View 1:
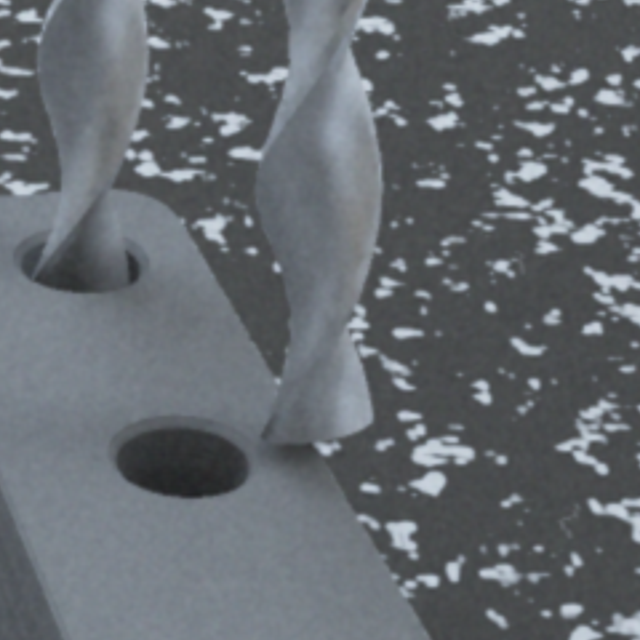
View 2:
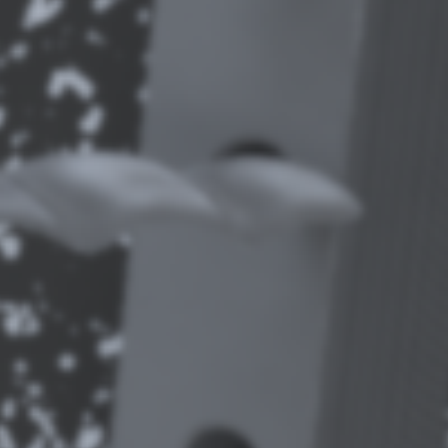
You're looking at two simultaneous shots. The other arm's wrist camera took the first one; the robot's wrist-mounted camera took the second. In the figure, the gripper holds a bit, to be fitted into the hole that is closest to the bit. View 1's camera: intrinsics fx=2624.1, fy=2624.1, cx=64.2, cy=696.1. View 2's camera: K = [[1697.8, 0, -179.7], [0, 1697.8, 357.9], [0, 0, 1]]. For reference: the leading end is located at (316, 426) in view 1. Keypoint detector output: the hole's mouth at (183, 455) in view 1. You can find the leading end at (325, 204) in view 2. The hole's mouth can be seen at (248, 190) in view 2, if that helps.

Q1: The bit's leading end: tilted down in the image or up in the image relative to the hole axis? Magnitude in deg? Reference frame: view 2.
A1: up, 1°

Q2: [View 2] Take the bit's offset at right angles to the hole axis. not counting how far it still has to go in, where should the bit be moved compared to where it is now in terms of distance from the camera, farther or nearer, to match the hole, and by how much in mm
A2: farther, 12 mm

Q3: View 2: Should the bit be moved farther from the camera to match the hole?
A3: Yes

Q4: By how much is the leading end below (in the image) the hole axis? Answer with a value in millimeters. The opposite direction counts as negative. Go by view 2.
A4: +1

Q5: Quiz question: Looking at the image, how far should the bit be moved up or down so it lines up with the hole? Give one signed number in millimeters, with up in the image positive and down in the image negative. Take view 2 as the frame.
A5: +1 mm

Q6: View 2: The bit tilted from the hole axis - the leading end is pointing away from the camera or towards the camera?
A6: towards

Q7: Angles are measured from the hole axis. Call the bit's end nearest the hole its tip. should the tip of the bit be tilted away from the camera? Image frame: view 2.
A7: yes

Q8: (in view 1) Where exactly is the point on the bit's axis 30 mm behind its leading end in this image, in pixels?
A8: (318, 113)

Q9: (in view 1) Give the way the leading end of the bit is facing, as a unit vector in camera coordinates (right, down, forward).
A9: [0.06, 0.75, 0.66]

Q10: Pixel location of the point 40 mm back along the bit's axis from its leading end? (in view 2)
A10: (85, 202)

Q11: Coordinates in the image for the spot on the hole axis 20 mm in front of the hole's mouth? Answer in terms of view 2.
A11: (153, 185)

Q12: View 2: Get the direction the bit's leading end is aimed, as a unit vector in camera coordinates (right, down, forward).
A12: [0.79, -0.05, 0.61]

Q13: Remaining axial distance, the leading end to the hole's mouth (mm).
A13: 2 mm

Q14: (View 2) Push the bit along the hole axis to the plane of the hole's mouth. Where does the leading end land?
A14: (335, 204)

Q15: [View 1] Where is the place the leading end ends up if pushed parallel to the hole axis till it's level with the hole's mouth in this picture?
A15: (313, 447)

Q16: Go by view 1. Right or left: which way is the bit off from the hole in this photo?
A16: It's off to the right.

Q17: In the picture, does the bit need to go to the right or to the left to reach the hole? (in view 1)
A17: It needs to go to the left.
